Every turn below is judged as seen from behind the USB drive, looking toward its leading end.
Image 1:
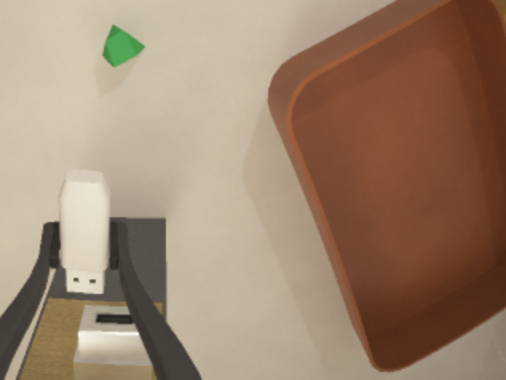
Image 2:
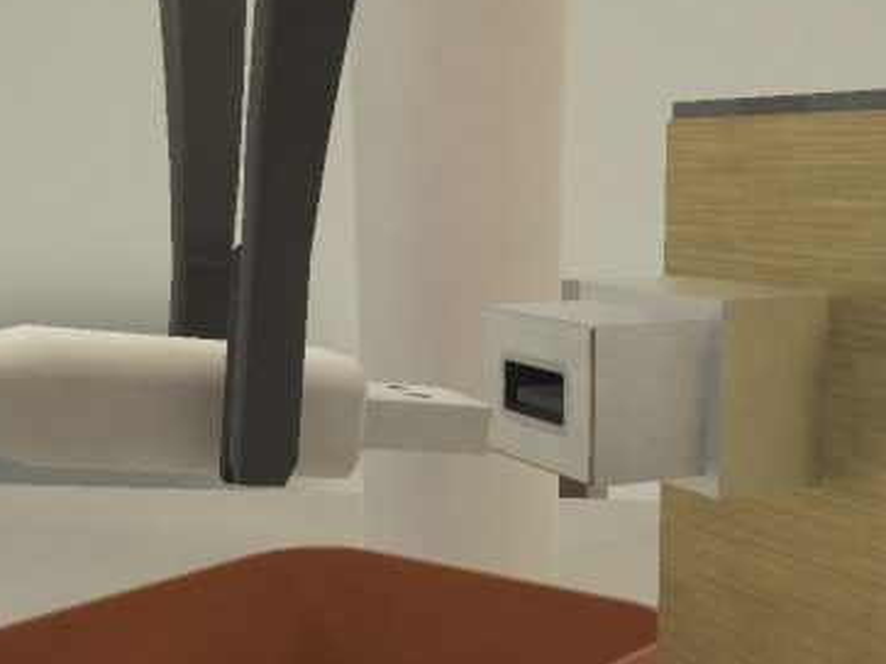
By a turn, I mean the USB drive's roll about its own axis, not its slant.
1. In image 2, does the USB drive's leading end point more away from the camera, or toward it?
away

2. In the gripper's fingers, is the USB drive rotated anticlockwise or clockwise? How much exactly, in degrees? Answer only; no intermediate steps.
clockwise, 7°

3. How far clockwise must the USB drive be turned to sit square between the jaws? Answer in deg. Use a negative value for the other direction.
-7
